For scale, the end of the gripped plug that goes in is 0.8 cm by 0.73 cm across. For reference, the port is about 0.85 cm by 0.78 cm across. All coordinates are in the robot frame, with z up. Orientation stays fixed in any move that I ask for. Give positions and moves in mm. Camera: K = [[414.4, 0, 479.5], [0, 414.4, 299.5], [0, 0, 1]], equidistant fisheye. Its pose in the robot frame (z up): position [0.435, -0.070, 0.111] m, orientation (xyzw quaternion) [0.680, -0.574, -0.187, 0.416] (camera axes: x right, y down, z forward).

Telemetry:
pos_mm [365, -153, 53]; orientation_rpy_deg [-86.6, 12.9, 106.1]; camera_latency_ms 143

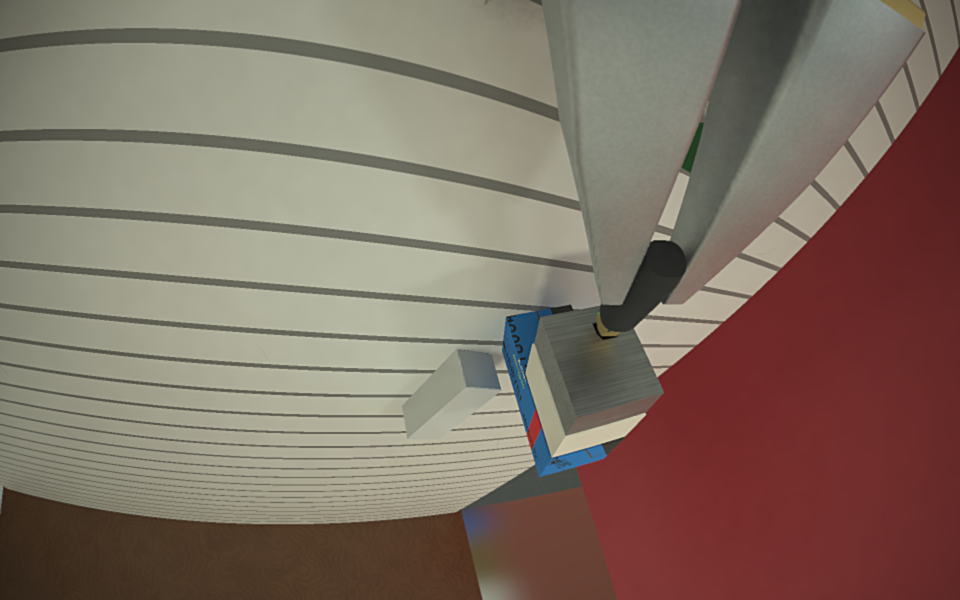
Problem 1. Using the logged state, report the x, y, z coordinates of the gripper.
[365, -153, 53]
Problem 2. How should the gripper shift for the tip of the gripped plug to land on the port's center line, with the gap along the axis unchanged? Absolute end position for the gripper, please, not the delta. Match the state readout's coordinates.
[365, -153, 53]
